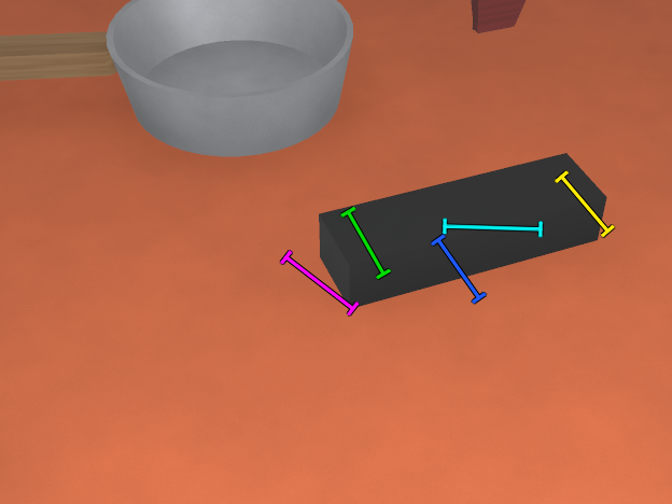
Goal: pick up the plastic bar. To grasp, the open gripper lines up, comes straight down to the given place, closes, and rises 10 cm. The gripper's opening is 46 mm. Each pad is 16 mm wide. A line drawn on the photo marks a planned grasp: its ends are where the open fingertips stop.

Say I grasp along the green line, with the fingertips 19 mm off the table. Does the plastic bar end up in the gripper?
Yes
